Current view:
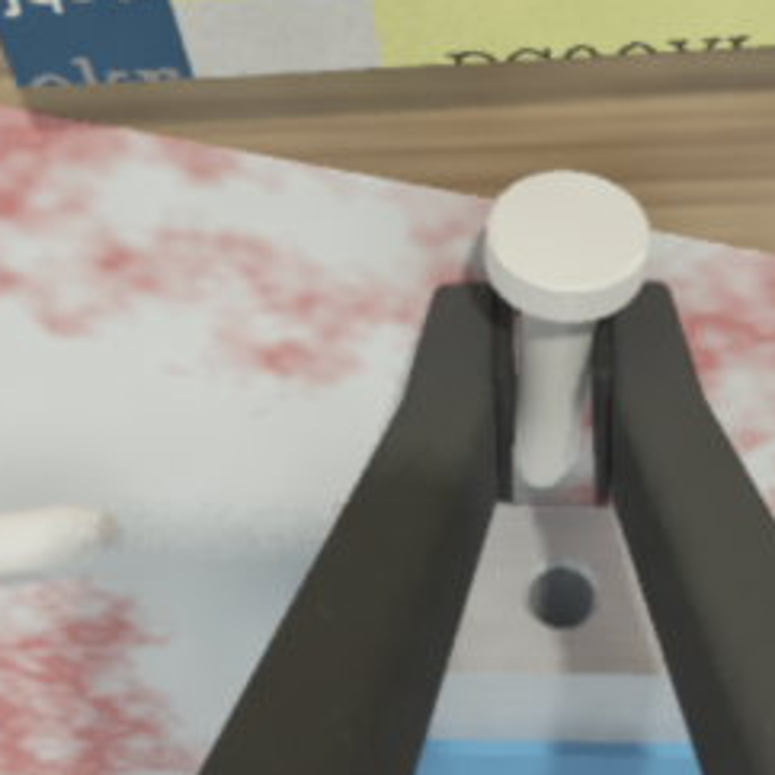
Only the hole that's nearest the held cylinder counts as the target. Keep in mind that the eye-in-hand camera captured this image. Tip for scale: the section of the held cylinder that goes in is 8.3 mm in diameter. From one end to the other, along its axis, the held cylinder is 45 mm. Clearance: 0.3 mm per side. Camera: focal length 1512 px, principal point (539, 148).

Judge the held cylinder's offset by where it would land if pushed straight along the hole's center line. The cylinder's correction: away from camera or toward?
Toward the camera.

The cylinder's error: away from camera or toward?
Away from the camera.

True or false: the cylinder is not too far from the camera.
False

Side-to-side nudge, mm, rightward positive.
3.9 mm
